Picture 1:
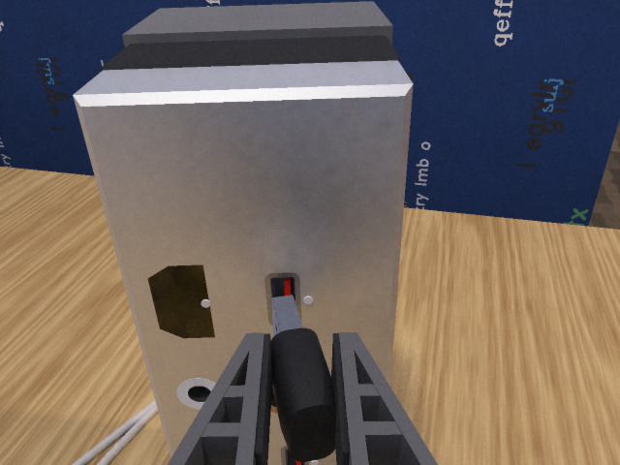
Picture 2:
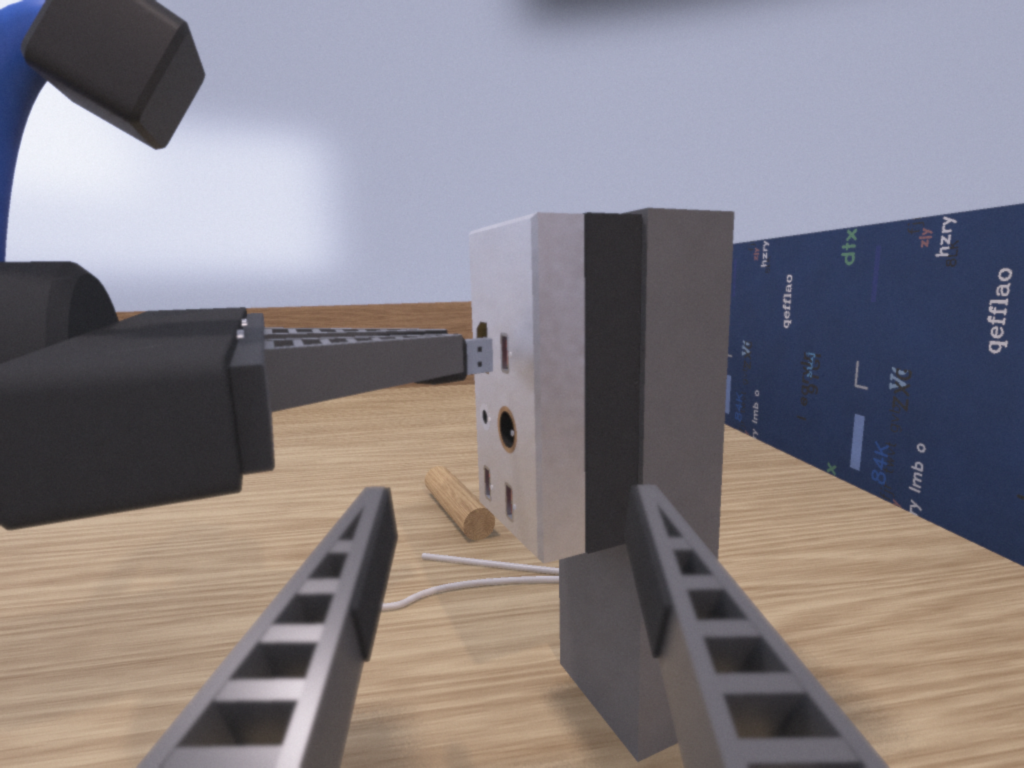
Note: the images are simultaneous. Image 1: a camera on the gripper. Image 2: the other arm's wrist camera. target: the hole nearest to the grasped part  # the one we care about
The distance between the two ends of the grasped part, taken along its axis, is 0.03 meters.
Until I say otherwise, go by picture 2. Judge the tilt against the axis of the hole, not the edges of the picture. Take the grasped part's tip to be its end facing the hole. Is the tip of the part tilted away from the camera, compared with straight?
Yes
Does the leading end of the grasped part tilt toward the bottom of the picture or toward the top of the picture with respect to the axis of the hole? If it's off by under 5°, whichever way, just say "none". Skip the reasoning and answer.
none
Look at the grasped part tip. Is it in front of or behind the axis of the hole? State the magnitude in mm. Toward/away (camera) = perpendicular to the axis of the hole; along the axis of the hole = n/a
0 mm
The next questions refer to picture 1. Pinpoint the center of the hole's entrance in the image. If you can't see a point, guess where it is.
(283, 300)
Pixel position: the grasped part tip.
(282, 318)
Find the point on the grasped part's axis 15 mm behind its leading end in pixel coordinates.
(296, 369)
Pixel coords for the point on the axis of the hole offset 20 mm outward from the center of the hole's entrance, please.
(281, 368)
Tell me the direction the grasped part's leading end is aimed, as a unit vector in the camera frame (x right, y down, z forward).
[-0.21, -0.51, 0.83]
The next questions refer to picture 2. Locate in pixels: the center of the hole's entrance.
(504, 353)
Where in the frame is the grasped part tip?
(489, 354)
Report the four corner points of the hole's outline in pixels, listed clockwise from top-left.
(501, 335), (506, 336), (507, 371), (502, 369)
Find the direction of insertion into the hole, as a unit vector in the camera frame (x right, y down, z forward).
[0.91, -0.10, 0.41]
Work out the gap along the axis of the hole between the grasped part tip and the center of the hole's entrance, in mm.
6
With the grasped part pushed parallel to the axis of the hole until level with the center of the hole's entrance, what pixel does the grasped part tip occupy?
(504, 353)
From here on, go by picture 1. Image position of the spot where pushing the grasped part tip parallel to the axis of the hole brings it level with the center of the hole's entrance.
(283, 300)
